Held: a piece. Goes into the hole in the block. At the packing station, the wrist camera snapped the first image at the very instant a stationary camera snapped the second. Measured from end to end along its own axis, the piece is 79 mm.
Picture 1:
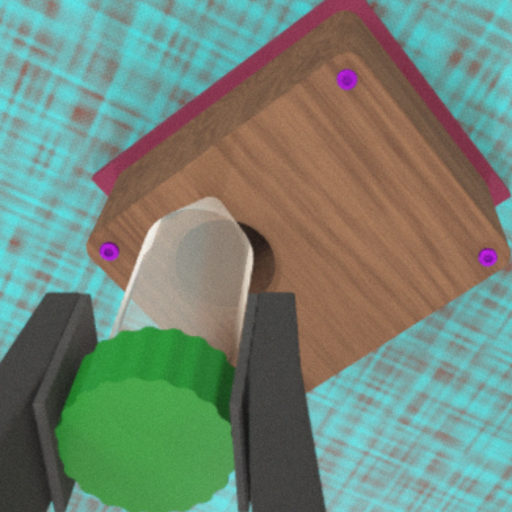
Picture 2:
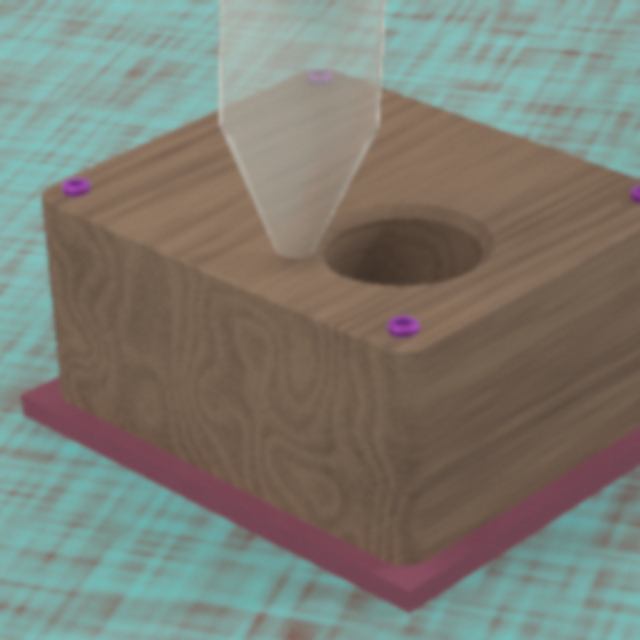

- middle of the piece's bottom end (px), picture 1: (211, 207)
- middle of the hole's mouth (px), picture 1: (224, 267)
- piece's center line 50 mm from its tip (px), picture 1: (175, 339)
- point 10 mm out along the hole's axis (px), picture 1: (220, 289)
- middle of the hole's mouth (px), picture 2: (403, 243)
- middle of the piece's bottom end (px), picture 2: (294, 249)
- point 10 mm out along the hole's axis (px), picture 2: (402, 183)
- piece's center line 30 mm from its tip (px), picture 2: (300, 63)
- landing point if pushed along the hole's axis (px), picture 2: (295, 260)
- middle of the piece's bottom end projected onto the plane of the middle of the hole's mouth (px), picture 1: (212, 204)
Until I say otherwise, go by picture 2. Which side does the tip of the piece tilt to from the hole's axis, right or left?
left
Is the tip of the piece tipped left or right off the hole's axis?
left
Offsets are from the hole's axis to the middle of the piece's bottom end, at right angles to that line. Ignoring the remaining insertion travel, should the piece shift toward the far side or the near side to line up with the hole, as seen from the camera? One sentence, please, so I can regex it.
It should shift toward the far side.
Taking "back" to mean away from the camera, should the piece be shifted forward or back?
back
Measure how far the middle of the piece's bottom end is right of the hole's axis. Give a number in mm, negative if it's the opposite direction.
-16.5
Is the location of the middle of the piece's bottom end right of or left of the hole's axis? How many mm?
left, 16.5 mm
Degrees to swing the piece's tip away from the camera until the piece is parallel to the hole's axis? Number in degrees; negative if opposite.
-1
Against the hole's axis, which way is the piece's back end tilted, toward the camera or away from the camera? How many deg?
toward, 1°
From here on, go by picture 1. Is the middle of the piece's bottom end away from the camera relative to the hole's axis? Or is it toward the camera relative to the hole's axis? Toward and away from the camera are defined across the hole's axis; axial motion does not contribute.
toward
